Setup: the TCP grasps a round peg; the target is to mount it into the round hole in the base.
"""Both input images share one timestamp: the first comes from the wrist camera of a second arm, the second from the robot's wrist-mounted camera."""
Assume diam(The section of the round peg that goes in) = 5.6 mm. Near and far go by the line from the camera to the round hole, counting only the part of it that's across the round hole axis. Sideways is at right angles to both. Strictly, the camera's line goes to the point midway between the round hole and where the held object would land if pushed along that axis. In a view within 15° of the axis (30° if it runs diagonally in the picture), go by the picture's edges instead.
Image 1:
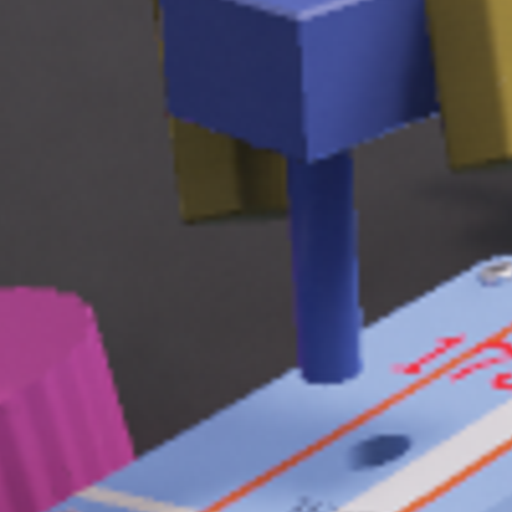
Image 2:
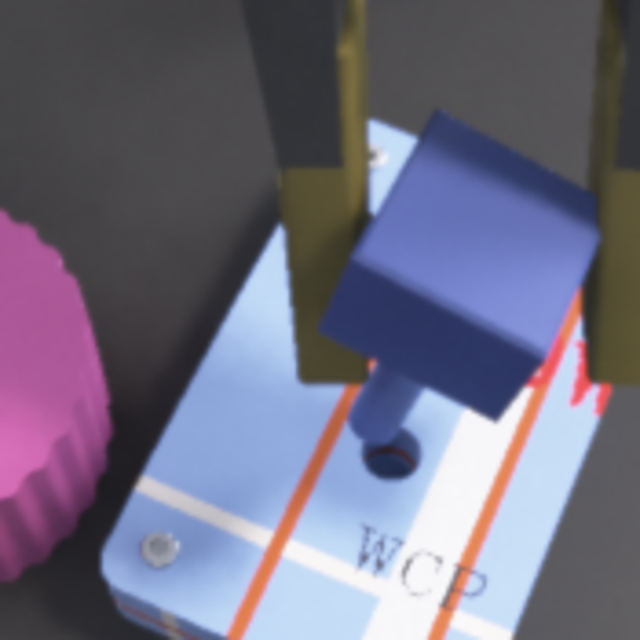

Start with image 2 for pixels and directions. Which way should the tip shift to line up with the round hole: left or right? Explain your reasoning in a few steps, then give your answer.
Tip at [373, 420], round hole at [391, 453]
Gap along the axis ≈ 8.3 mm
Pushed straight in, it lands at [370, 452]
Its miss has a component of 21.2 px left
Scale that way ≈ 9.21 px/mm
Offset = 21.2 / 9.21 = 2.3 mm
=> right

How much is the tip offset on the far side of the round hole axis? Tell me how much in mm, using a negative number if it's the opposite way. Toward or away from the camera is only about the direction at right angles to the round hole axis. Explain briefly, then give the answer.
Image 2: tip at [373, 420], round hole at [391, 453]
Image 1: tip at [330, 370], round hole at [375, 451]
Let g be the gap along the axis, d the offset away from image 2's camera, and s the offset to the right in image 2
s ≈ -2.3 mm
In image 2 it looks 3.1 mm out along the axis: 0.4 g + 0.92 d + 0.02 s = 3.1
In image 1 it looks 8.1 mm out along the axis: 0.92 g + 0.32 d - 0.24 s = 8.1
Solving: g = 8.3 mm, d = -0.2 mm
=> -0.2

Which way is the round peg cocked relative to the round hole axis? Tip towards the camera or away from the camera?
towards
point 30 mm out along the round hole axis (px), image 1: [296, 146]
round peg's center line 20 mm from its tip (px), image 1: [319, 166]
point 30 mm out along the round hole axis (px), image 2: [411, 320]
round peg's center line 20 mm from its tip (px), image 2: [427, 330]
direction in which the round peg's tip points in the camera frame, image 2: [-0.42, 0.41, 0.81]
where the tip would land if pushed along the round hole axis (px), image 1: [352, 453]

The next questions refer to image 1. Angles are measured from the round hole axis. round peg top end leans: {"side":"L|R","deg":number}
{"side":"R","deg":10}

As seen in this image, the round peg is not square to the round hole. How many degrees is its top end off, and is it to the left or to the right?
10 degrees, to the right
